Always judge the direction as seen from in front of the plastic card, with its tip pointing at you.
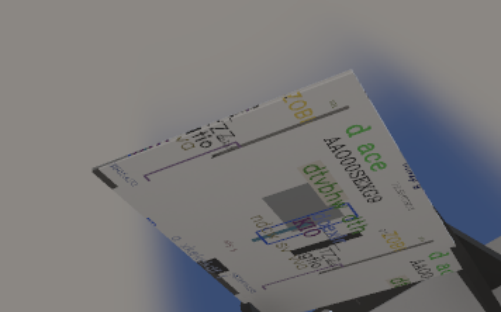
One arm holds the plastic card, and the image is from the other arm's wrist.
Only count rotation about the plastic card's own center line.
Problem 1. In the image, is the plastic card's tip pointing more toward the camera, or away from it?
Toward
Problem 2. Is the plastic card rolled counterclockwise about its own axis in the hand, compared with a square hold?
No
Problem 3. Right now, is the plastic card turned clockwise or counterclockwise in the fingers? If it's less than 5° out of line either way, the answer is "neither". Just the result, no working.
Clockwise
